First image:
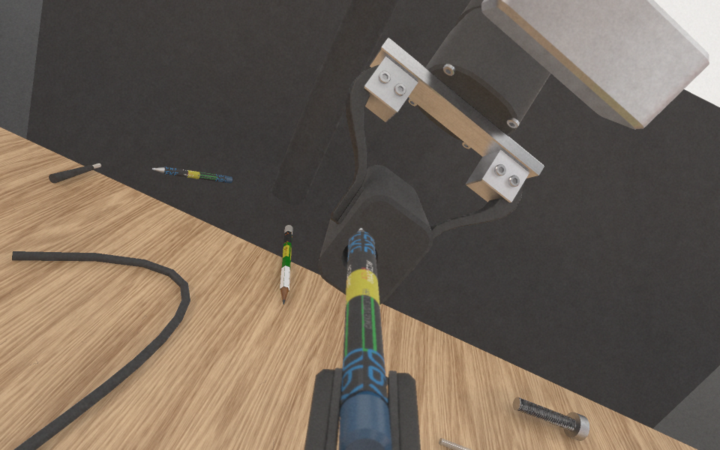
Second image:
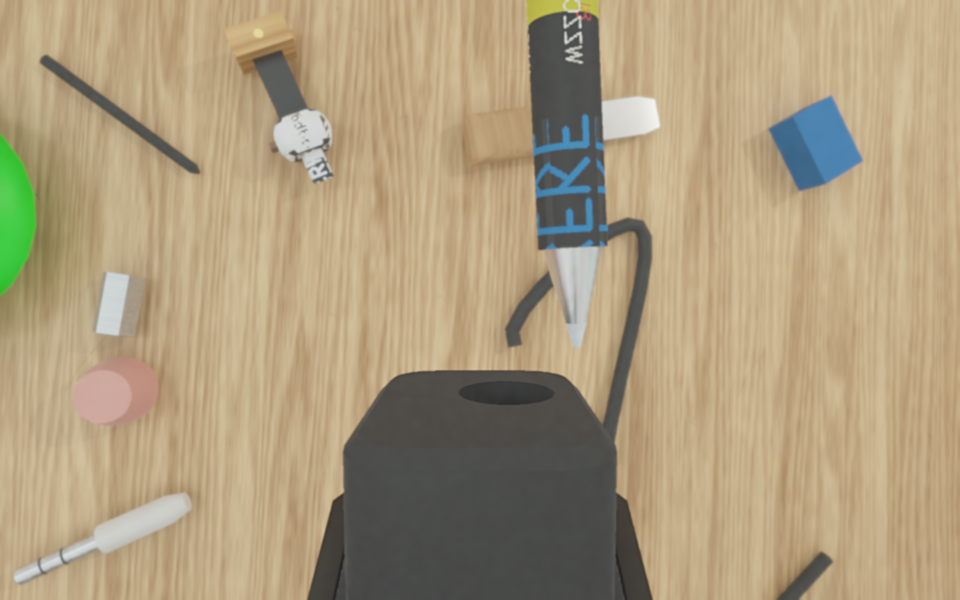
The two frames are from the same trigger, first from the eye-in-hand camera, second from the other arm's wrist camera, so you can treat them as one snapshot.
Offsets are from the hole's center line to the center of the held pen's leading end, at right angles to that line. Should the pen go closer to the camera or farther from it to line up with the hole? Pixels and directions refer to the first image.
Farther
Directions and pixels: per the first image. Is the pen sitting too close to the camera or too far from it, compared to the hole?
Too close
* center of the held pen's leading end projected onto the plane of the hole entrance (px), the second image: x=575, y=415
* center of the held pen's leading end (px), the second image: x=576, y=347
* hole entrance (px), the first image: x=359, y=258
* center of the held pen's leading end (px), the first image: x=361, y=229
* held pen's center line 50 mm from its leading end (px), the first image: x=362, y=305
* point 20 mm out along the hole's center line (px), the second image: x=506, y=253
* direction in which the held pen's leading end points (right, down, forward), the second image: [0.05, 1.00, 0.07]
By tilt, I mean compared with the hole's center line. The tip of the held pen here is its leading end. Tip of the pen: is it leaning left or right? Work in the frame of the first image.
Left.
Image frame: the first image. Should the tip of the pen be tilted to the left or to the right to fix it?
The tip should be tilted to the right.
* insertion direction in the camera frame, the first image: [0.02, -0.32, 0.95]
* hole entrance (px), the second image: x=506, y=392
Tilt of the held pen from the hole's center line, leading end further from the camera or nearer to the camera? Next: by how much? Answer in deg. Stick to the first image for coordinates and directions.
nearer, 3°
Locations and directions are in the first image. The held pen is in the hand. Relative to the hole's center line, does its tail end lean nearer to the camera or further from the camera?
further
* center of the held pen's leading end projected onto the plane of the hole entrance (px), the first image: x=361, y=221
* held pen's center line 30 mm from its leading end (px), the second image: x=566, y=99
